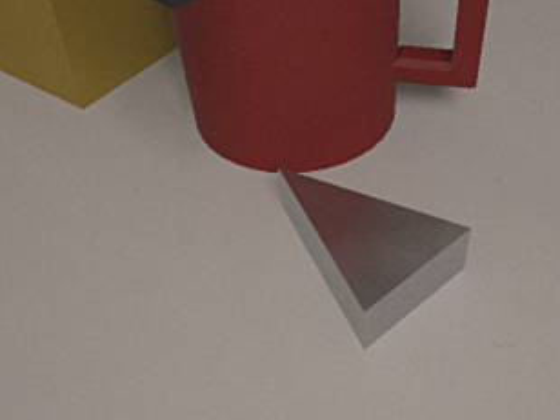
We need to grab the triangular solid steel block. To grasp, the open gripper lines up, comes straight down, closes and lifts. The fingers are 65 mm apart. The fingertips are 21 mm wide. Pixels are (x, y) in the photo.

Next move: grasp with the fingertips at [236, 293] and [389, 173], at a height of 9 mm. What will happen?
It's held firmly, and lifts cleanly.
